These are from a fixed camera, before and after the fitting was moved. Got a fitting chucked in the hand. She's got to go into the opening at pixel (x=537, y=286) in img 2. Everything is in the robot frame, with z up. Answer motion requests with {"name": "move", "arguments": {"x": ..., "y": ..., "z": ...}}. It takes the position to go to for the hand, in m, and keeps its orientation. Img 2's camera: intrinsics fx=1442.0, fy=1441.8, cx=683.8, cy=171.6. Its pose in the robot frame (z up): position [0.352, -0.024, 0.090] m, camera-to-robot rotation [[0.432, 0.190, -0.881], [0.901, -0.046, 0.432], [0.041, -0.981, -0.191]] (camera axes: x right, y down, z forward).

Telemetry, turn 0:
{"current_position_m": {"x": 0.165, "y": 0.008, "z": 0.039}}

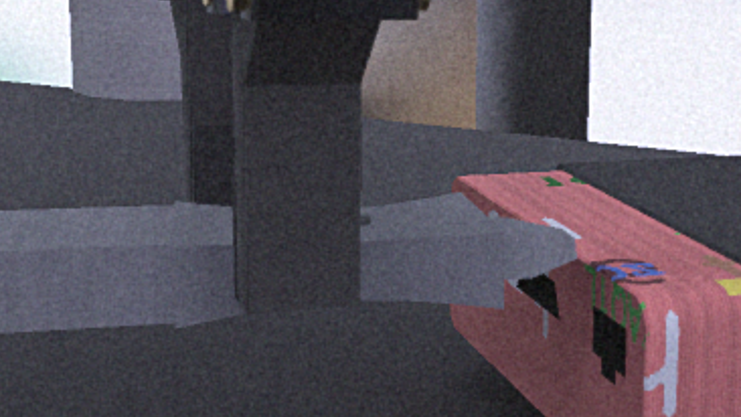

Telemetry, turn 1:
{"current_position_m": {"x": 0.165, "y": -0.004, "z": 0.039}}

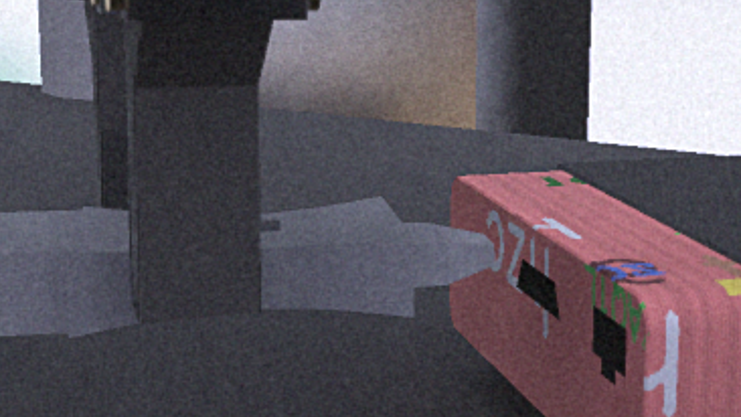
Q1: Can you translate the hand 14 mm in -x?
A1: {"name": "move", "arguments": {"x": 0.151, "y": -0.004, "z": 0.039}}
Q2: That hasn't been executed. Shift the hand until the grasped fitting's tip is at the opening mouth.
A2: {"name": "move", "arguments": {"x": 0.141, "y": 0.012, "z": 0.026}}
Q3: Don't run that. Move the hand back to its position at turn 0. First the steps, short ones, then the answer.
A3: Now at {"x": 0.165, "y": -0.004, "z": 0.039}
Move by {"x": 0.000, "y": 0.012, "z": 0.000}
x: 0.165 + 0.000 = 0.165
y: -0.004 + 0.012 = 0.008
z: 0.039 + 0.000 = 0.039
Final answer: {"name": "move", "arguments": {"x": 0.165, "y": 0.008, "z": 0.039}}
